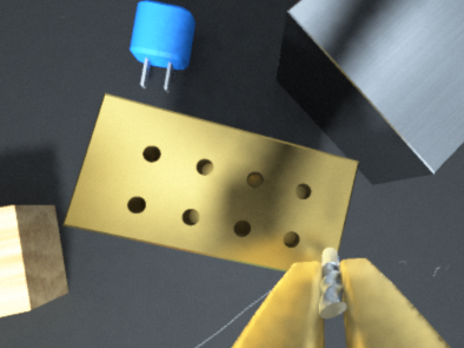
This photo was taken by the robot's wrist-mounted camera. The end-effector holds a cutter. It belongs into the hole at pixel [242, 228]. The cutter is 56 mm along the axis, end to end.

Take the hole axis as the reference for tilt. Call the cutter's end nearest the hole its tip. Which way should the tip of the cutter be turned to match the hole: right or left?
Left

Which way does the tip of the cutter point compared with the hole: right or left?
Right

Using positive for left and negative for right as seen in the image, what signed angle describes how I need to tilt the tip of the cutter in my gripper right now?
10°

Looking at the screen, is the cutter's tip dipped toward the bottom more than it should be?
No

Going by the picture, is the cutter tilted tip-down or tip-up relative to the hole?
tip-up

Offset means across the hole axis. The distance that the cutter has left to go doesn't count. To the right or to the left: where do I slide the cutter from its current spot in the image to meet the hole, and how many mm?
To the left, 26.7 mm

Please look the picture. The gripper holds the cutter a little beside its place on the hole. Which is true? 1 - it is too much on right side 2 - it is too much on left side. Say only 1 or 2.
1

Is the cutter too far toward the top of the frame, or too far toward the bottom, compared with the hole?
Too far toward the bottom

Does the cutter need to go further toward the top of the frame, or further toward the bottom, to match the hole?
Further toward the top

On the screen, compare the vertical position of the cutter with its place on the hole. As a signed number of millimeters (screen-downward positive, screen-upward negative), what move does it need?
-7.8 mm
